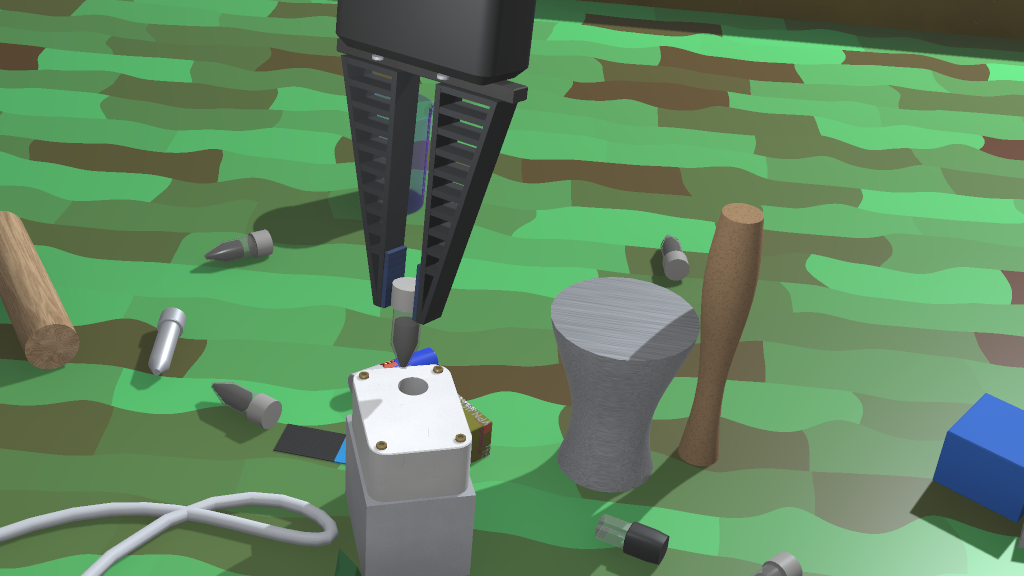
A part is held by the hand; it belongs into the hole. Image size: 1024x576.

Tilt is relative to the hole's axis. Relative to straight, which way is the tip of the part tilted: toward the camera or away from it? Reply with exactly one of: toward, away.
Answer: toward
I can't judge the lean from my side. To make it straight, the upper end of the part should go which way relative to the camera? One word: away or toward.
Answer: toward
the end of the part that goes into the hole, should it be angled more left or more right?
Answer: right
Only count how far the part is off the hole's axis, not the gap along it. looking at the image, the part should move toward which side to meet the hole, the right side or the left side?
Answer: the right side
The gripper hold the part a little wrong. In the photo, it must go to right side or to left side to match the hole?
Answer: Right side
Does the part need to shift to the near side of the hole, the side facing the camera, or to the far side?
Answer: far
